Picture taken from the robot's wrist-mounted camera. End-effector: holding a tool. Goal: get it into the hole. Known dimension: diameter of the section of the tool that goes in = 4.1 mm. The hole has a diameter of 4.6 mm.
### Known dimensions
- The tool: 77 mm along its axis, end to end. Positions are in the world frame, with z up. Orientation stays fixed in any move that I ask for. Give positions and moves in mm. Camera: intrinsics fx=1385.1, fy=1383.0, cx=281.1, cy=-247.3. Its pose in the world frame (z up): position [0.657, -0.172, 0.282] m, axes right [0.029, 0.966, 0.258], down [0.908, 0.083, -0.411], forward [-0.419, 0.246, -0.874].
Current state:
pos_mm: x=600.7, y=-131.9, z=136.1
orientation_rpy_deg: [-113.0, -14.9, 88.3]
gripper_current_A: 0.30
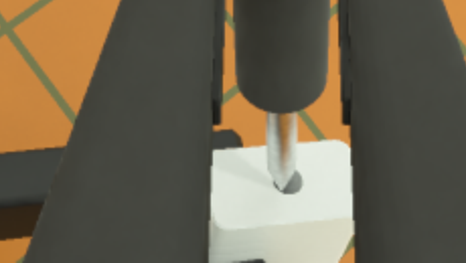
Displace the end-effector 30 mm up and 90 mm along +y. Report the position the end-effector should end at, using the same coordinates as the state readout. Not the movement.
x=600.7, y=-41.9, z=166.1
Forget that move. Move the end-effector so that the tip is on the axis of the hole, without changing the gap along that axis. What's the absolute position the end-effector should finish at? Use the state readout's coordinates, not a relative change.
x=599.3, y=-130.8, z=135.5
